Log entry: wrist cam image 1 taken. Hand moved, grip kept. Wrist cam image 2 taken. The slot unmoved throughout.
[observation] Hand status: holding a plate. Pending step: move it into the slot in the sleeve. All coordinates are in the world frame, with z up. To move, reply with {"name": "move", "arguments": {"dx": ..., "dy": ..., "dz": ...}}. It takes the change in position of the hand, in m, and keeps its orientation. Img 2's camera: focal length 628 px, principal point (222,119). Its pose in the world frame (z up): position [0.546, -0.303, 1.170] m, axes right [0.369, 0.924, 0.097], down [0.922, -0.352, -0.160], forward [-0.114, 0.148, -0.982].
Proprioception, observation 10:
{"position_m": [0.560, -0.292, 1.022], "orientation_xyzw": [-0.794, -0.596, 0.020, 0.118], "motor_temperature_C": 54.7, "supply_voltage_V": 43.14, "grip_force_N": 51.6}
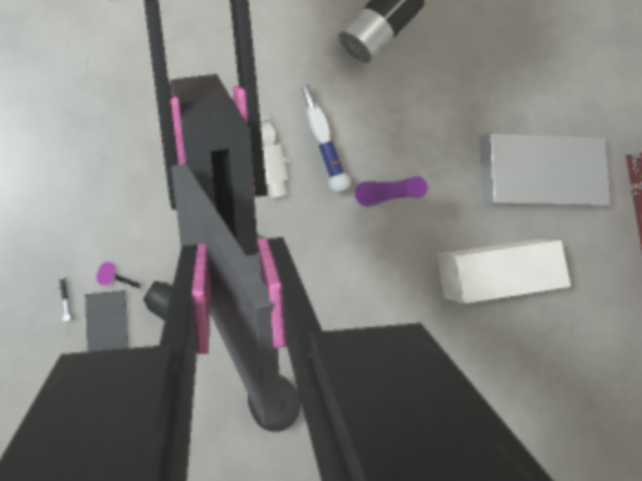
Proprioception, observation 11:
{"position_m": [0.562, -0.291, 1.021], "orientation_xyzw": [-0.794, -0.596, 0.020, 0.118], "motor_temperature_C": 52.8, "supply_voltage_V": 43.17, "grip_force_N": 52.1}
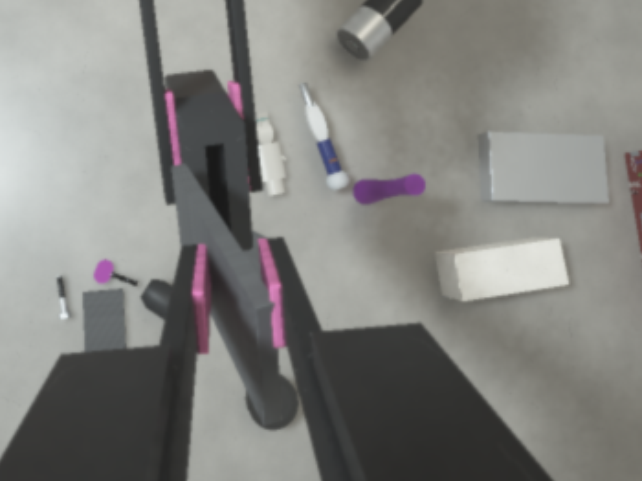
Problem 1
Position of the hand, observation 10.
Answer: [0.560, -0.292, 1.022]

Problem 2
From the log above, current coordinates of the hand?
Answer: [0.562, -0.291, 1.021]
